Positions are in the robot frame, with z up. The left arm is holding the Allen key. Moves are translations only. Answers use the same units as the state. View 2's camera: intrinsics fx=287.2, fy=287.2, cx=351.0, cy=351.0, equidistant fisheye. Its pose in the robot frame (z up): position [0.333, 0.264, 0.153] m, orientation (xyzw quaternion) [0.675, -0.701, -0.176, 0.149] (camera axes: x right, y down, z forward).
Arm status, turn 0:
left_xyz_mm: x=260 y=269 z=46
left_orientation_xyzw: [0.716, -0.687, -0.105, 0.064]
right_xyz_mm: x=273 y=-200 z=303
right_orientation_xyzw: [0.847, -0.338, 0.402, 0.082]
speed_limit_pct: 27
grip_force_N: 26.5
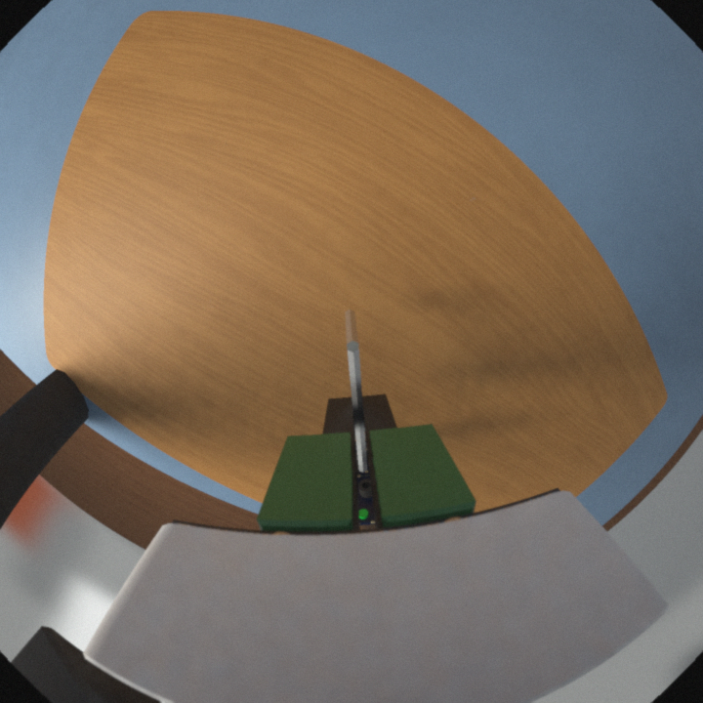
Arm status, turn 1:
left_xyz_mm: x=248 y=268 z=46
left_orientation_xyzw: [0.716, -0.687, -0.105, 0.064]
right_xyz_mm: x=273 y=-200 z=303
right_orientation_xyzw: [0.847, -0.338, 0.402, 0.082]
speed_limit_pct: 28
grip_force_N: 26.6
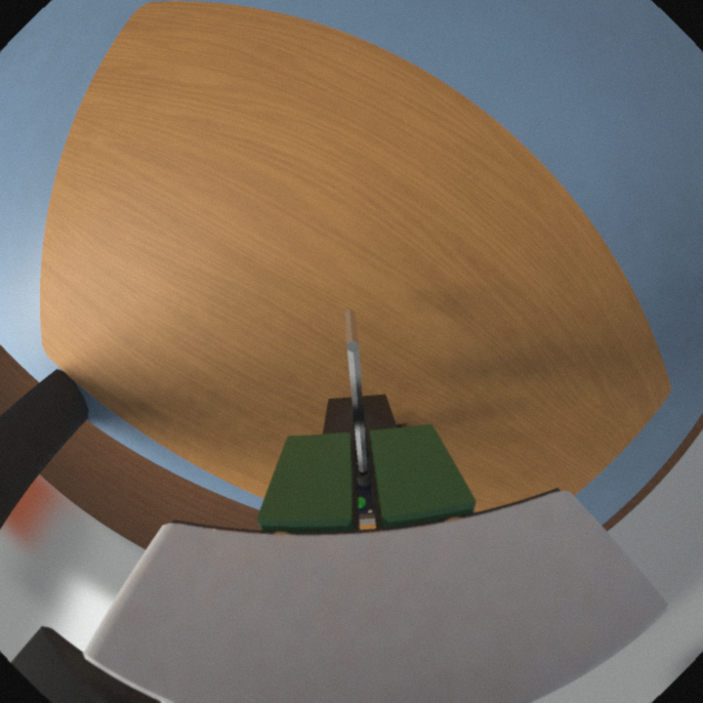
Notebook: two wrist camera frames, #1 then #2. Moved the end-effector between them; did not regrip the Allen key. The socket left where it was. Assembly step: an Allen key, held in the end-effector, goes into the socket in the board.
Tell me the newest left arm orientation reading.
[0.716, -0.687, -0.105, 0.064]
